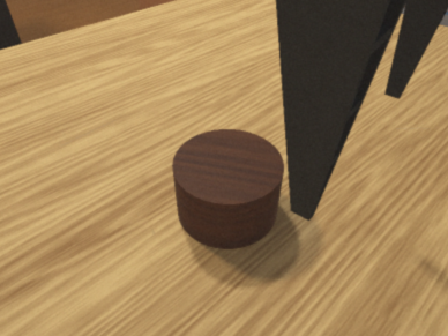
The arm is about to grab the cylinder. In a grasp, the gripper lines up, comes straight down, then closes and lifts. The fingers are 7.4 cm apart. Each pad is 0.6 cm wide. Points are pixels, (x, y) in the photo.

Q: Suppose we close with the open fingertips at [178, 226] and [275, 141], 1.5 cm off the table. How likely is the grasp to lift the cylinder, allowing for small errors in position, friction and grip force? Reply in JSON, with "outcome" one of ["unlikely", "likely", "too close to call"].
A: {"outcome": "likely"}
